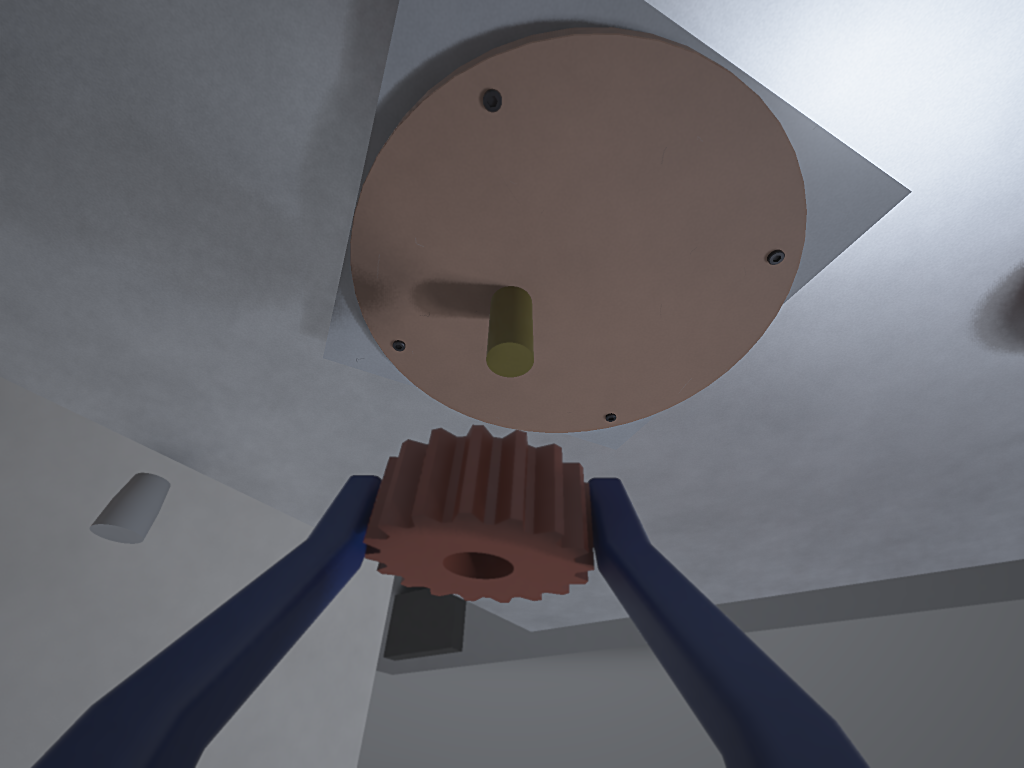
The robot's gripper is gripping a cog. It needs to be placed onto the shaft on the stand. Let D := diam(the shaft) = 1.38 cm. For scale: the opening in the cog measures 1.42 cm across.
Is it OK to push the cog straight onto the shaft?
No. Tilt the cog's back end 3 degrees to the right, pivoting on its leading end. Move the cog 4 mm to the right and 1 mm toward the viewer. Then guide it straight on.
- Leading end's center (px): (487, 486)
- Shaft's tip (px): (510, 360)
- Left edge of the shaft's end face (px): (486, 359)
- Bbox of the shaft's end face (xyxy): [486, 342, 533, 377]
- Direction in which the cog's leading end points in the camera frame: [0.06, -0.73, 0.68]
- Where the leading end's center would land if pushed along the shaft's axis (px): (494, 363)
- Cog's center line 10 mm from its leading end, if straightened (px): (484, 529)
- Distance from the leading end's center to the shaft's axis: 5 mm
